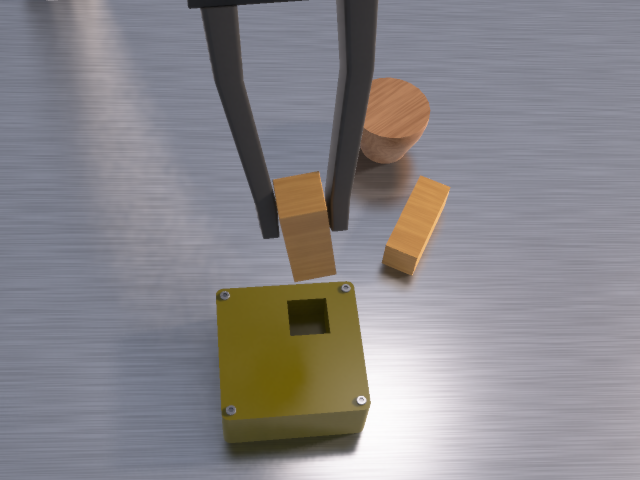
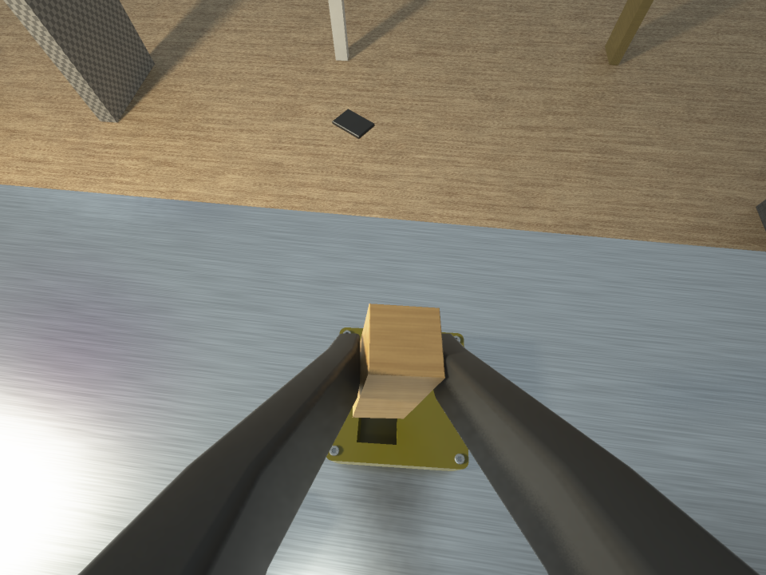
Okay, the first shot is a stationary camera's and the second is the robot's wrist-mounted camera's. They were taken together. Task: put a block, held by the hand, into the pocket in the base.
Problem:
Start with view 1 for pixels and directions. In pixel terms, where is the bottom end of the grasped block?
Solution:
(312, 260)
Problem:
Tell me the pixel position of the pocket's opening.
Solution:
(308, 316)
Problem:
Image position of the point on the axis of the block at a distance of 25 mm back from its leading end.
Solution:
(307, 237)
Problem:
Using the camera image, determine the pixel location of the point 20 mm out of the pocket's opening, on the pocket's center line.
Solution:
(310, 300)
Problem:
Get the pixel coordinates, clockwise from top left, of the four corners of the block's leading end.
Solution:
(288, 246), (329, 238), (336, 274), (294, 282)
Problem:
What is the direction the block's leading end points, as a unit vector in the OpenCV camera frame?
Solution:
[0.08, 0.49, 0.86]
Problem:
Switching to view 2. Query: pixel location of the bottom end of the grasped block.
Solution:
(378, 392)
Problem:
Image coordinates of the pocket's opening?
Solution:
(377, 422)
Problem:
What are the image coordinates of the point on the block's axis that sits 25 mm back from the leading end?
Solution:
(386, 376)
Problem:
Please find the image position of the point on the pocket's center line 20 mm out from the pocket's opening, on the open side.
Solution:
(376, 417)
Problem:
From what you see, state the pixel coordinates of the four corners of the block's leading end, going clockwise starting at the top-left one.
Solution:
(354, 366), (402, 368), (403, 418), (352, 417)
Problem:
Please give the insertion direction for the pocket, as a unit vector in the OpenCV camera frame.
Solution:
[0.02, 0.45, 0.89]
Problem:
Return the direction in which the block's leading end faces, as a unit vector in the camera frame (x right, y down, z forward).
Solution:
[-0.14, 0.48, 0.87]
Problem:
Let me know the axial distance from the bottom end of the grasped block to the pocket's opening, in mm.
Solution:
71.6
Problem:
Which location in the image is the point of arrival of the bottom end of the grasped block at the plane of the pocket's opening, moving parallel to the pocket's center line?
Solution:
(381, 417)
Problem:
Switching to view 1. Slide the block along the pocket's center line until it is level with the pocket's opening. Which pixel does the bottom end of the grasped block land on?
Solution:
(305, 321)
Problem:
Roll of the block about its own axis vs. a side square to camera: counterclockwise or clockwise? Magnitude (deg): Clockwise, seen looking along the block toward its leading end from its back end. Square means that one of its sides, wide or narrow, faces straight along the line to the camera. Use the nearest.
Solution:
1 deg clockwise
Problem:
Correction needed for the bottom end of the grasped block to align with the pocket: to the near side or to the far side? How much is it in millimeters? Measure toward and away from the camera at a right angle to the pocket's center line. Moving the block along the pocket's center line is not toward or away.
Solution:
3.7 mm to the far side
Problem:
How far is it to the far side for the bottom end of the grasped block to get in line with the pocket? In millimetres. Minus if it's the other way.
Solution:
3.7
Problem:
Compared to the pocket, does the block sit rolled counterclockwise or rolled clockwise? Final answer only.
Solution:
counterclockwise
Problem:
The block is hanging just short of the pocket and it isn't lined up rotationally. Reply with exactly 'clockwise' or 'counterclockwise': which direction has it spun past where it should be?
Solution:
counterclockwise
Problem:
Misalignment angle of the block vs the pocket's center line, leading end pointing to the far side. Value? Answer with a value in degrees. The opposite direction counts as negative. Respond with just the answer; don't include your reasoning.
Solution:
4
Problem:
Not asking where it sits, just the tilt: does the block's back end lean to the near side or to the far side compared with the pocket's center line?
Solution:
near side
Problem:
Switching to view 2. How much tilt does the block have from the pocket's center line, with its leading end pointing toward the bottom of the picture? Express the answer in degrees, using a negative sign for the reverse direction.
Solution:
2
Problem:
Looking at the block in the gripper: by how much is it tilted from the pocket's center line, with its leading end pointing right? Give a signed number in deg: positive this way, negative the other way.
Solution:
-9
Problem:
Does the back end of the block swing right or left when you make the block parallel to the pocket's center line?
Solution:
left
